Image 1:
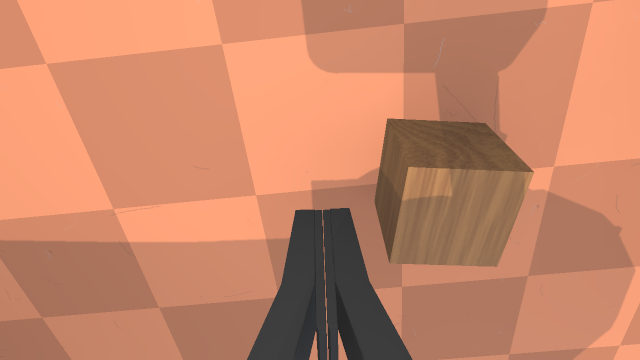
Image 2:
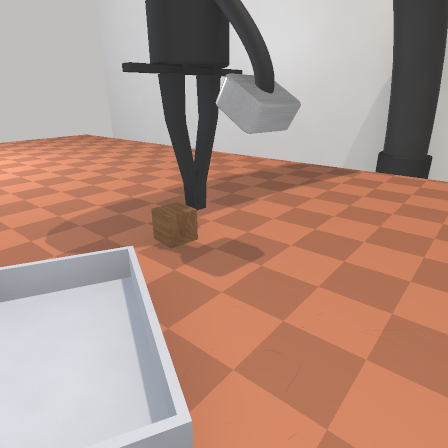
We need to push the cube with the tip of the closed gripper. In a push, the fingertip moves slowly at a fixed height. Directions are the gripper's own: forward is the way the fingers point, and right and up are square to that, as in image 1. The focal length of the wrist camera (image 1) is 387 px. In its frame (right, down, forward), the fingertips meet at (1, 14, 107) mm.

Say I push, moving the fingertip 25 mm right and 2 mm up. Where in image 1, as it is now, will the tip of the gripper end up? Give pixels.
(413, 220)

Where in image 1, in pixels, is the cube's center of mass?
(439, 189)

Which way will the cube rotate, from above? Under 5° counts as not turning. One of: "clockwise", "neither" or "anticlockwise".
anticlockwise

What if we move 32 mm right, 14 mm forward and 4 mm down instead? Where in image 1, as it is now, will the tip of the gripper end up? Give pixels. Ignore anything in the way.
(424, 207)

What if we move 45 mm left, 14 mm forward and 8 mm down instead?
(181, 226)

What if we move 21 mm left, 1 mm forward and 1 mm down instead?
(248, 231)
